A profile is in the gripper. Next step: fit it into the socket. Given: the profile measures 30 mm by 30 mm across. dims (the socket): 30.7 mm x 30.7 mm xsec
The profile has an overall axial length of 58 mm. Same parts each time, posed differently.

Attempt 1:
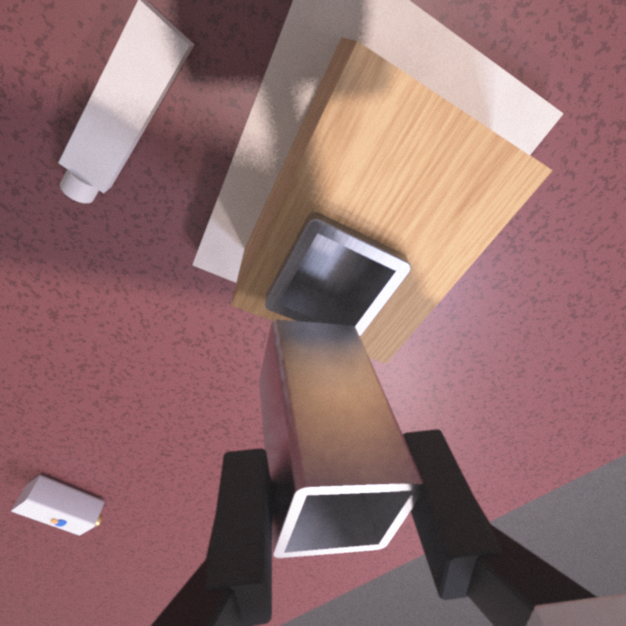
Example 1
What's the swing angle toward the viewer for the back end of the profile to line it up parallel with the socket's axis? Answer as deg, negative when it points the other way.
0

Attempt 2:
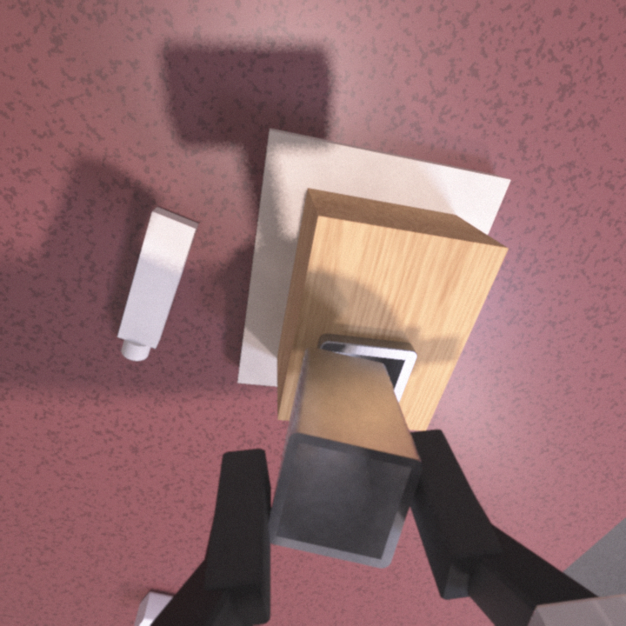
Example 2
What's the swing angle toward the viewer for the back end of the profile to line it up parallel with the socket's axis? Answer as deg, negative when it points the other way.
-17

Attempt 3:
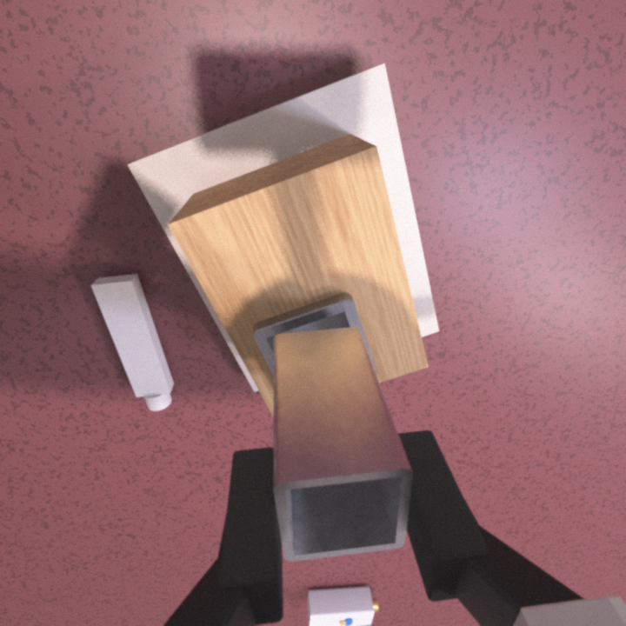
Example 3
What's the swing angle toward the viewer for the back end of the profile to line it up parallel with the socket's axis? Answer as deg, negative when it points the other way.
0

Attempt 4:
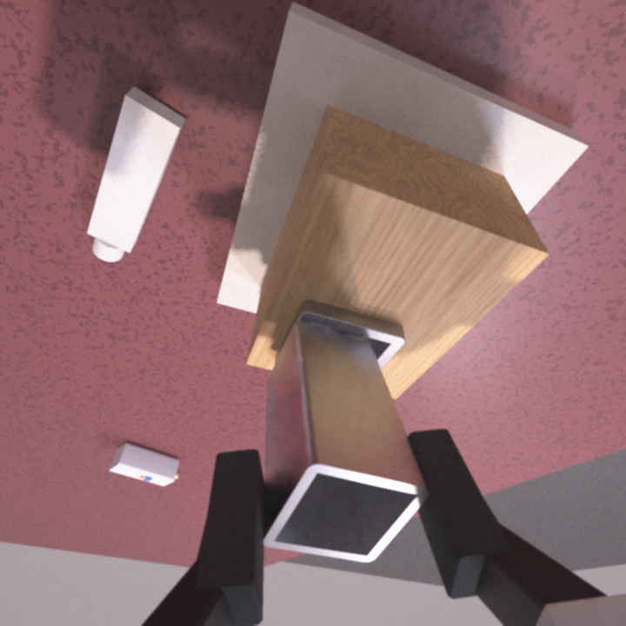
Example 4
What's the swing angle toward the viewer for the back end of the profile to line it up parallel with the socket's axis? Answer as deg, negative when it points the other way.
-18
